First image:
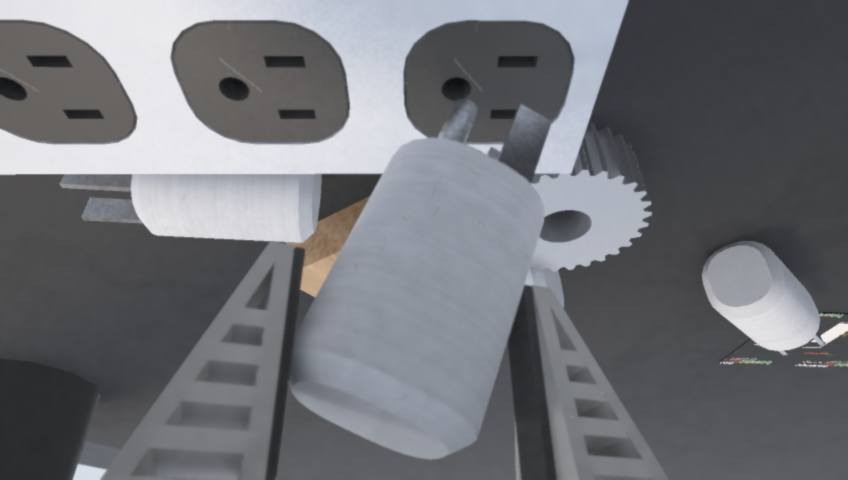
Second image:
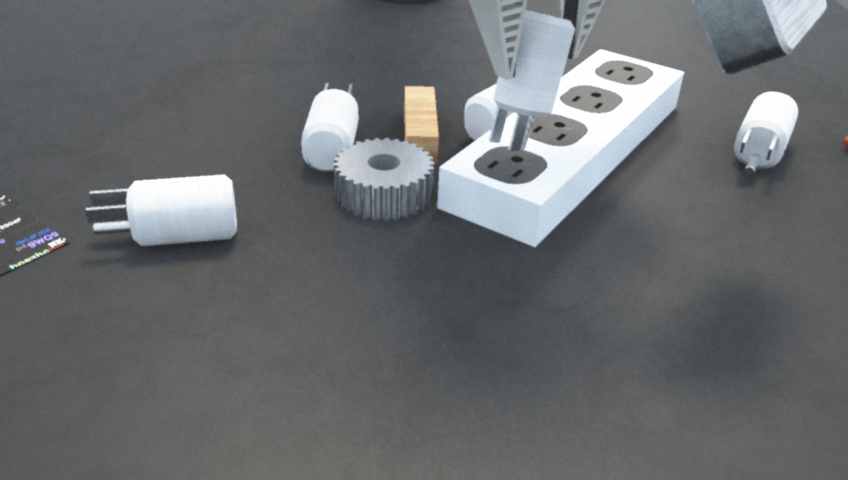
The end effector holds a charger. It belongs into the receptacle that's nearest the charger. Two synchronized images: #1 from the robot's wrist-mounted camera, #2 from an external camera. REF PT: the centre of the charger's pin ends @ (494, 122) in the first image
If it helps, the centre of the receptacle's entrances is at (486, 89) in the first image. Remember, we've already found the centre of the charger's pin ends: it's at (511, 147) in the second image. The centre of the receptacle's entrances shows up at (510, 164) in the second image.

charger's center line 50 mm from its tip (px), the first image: (392, 364)
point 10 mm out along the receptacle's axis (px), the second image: (512, 145)
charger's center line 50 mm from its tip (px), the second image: (540, 34)
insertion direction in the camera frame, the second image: [-0.03, 0.81, 0.58]
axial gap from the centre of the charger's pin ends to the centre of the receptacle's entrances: 9.3 mm
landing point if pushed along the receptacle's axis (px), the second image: (509, 165)
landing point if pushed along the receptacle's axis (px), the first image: (490, 89)

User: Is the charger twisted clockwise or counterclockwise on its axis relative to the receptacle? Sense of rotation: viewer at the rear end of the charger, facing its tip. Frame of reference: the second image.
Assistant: clockwise

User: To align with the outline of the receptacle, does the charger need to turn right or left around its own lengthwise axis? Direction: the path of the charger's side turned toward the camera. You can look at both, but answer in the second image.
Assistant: right

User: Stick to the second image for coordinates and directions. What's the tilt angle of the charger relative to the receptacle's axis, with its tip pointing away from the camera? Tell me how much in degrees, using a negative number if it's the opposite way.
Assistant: -19.2

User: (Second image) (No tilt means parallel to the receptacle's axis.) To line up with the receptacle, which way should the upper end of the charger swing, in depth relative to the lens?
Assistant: Toward the lens

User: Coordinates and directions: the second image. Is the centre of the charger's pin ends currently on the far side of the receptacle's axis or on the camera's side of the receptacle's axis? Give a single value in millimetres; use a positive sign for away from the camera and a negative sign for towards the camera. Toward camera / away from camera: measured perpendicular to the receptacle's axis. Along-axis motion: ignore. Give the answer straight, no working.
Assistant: -0.7

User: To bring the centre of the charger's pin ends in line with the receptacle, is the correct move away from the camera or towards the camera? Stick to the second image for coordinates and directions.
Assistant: away

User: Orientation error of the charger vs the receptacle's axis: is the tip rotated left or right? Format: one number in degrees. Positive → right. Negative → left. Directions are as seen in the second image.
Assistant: -8.3

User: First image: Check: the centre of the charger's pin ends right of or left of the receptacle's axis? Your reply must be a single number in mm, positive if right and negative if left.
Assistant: 0.8

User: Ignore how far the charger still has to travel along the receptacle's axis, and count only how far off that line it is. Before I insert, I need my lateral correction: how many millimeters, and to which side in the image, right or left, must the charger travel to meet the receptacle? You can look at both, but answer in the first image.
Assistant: 0.8 mm, left
